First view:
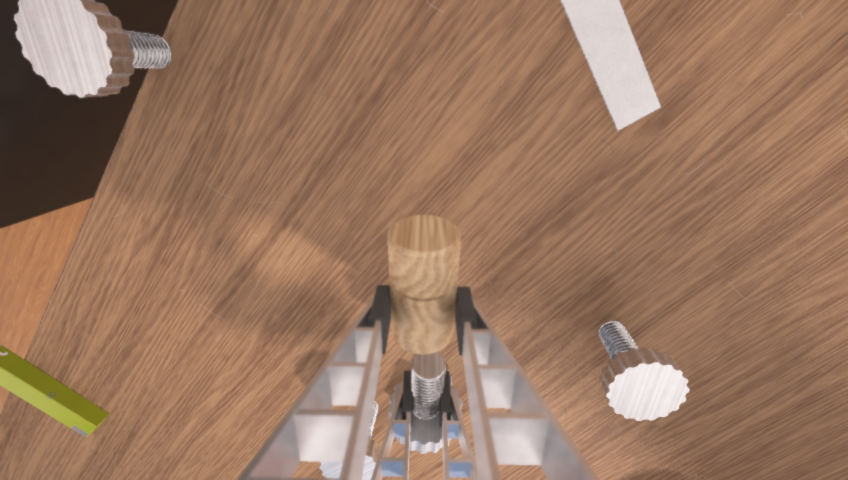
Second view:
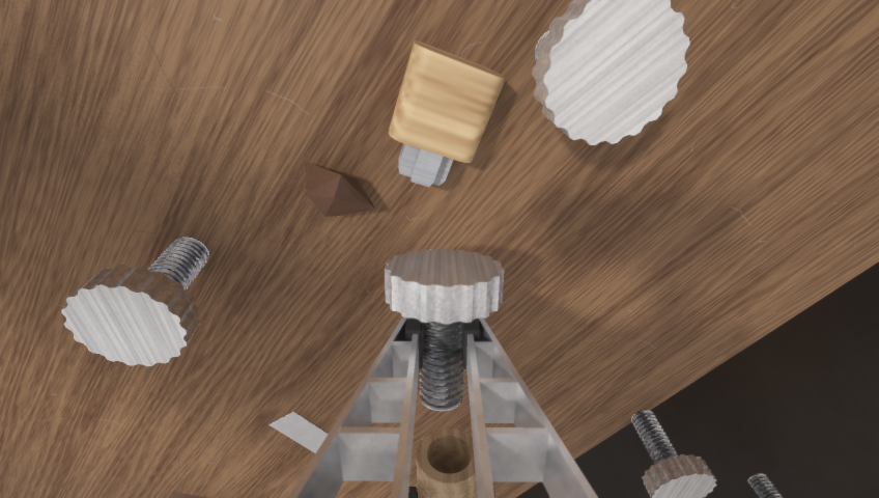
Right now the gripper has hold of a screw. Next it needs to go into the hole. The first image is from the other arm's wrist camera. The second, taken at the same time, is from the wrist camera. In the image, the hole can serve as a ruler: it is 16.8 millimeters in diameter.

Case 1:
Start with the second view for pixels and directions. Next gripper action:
Swing the screw's back end 6° to the near side, pivoting on its leading end. Move the screw 3.0 mm right and 2.1 mm to the near side. Then guide it straight in.
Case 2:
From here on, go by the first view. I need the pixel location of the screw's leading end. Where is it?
[428, 364]
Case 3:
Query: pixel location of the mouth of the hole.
[422, 330]
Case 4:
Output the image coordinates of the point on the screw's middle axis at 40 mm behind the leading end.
[425, 406]
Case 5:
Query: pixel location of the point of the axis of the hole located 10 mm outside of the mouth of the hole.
[422, 346]
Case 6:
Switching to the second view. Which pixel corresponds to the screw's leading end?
[441, 397]
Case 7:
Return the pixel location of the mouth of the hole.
[449, 453]
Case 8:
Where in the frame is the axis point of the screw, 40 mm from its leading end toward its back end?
[443, 293]
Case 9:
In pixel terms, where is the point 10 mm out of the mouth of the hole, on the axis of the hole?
[449, 433]
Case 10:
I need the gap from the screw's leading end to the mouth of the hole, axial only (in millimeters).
24.6 mm
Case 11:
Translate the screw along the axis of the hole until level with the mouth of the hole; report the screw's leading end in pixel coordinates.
[441, 448]
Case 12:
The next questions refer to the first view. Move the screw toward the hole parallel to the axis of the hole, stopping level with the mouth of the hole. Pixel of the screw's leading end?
[429, 326]
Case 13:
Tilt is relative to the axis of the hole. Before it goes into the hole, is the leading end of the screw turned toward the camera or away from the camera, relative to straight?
toward
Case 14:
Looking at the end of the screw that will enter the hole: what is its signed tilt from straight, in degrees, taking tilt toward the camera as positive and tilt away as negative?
6°
